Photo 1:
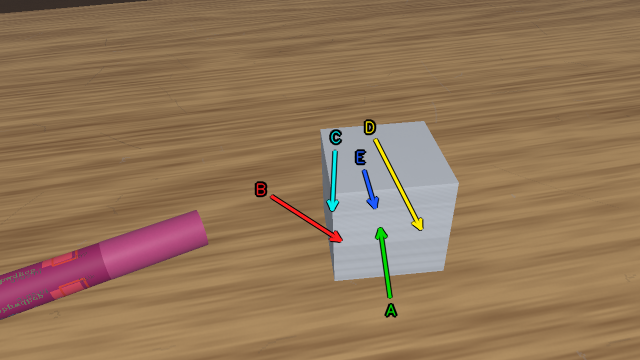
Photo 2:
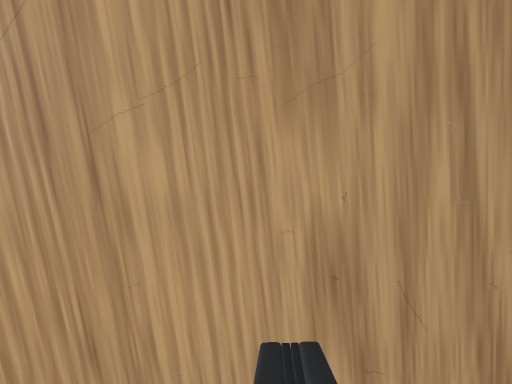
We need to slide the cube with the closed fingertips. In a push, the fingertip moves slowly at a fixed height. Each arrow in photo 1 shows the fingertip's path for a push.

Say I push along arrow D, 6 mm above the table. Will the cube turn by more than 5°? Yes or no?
Yes
